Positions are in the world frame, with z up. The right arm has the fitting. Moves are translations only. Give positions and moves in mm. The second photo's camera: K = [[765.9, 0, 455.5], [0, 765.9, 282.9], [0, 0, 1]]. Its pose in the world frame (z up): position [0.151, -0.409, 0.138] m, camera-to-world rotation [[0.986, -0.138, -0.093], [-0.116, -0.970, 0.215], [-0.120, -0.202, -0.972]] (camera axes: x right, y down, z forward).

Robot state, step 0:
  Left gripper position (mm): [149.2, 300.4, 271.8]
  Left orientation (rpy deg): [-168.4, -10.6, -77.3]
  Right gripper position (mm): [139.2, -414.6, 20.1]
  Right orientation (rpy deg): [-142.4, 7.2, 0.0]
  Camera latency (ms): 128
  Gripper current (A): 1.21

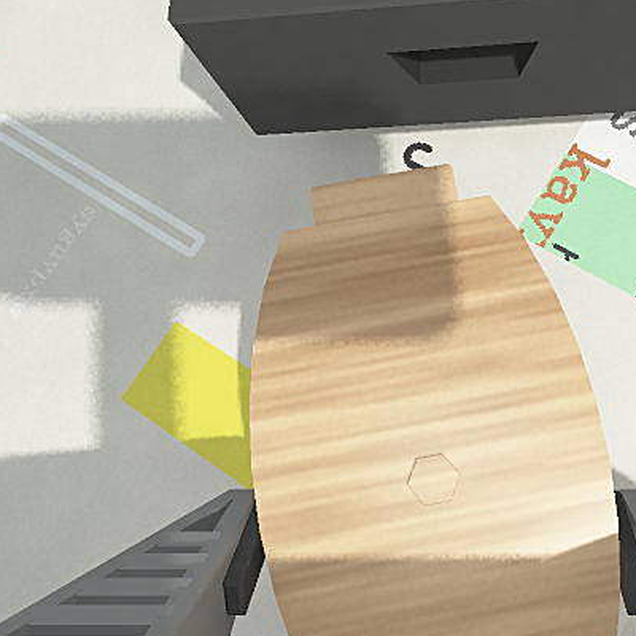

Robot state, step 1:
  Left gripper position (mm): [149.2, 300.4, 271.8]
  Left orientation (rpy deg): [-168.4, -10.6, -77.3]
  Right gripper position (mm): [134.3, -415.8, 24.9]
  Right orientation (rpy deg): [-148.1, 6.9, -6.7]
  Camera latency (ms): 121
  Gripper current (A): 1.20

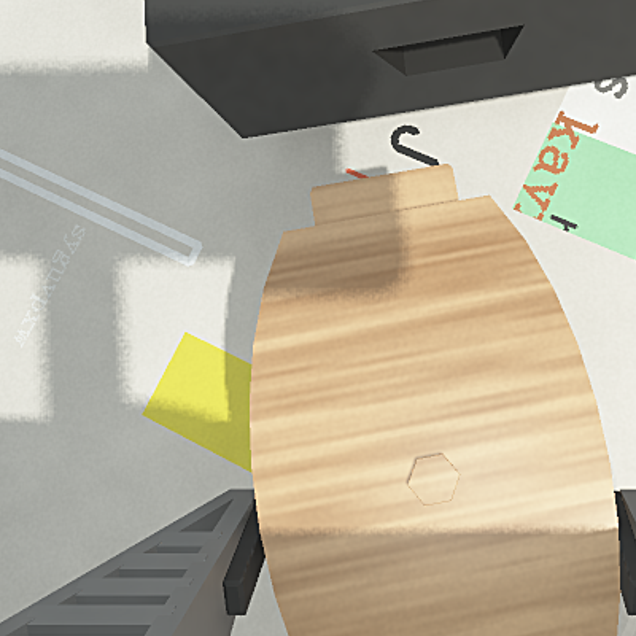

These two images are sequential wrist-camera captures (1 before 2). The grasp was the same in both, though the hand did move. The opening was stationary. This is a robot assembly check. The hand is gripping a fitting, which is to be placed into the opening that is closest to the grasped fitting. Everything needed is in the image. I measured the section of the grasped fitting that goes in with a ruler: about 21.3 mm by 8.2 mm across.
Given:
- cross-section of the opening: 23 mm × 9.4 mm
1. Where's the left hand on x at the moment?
149.2 mm
